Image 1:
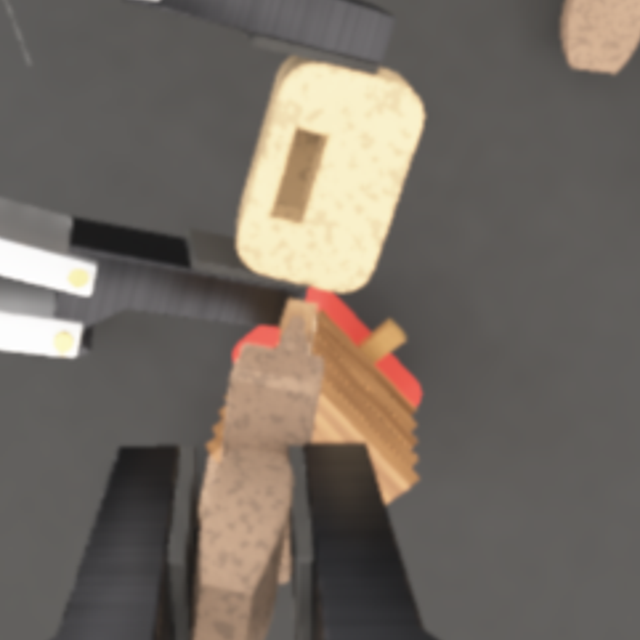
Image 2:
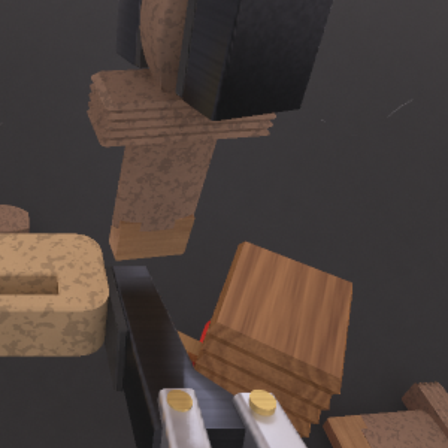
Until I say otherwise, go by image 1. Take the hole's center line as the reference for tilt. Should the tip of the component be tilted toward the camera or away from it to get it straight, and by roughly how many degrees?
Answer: Toward the camera, 2°
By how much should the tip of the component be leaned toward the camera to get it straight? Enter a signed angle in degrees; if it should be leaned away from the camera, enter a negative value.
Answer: 2°
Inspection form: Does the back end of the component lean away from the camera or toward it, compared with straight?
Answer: The back end leans 2° toward the camera.
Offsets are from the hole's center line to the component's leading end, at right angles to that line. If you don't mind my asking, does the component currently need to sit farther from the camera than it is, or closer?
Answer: closer
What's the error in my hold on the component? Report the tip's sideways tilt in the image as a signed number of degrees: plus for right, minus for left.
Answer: 9°
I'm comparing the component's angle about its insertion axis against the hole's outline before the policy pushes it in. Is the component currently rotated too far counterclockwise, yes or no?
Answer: Yes.
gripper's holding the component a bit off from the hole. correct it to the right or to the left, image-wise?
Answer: to the right
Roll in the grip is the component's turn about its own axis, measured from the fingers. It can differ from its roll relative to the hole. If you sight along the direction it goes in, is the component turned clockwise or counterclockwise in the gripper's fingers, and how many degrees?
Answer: Clockwise, 8 degrees
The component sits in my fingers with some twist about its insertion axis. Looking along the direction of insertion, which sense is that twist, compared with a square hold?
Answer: Clockwise
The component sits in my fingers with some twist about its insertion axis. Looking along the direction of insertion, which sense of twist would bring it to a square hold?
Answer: Counterclockwise
